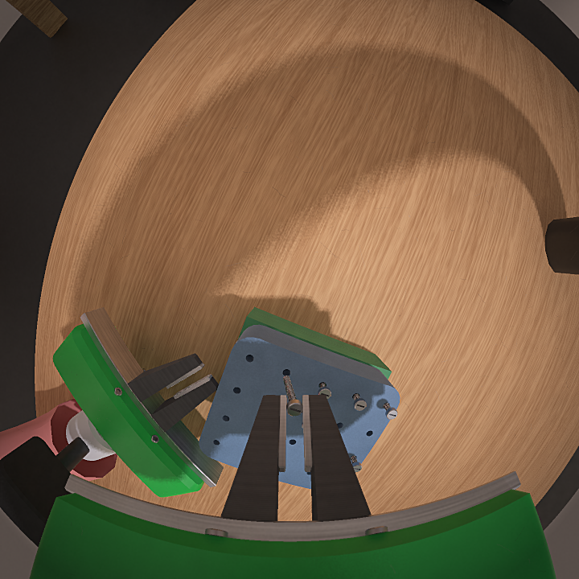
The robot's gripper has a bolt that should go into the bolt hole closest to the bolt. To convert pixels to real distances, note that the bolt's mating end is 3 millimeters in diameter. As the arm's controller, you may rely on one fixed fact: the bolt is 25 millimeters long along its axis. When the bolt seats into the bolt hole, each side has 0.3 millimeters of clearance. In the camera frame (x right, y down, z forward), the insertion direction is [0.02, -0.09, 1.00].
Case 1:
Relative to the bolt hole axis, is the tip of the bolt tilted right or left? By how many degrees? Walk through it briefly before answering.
Tip at (286, 378)
20 mm back along its center line: (293, 402)
If it were straight, that would be at (285, 400)
The difference has a component of 7.4 px right
At about 2.81 px/mm, that's 7.4 / 2.81 = 2.6 mm
Its back end leans asin(2.6 / 20) = 7° that way, so its tip points left
=> Left, 7°
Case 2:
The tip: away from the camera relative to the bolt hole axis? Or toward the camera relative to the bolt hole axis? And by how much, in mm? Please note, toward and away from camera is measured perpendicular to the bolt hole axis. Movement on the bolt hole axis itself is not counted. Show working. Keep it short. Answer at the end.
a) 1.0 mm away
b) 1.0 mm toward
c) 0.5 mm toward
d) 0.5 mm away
Tip at (286, 378), bolt hole at (286, 372)
Gap along the axis ≈ 8.7 mm
Pushed straight in, it lands at (286, 370)
Its miss has a component of 2.0 px toward the camera
Scale that way ≈ 1.99 px/mm
Offset = 2.0 / 1.99 = 1.0 mm
=> b
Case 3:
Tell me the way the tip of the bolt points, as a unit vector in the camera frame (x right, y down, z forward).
[-0.11, -0.12, 0.99]
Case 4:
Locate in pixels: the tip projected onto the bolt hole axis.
(286, 380)
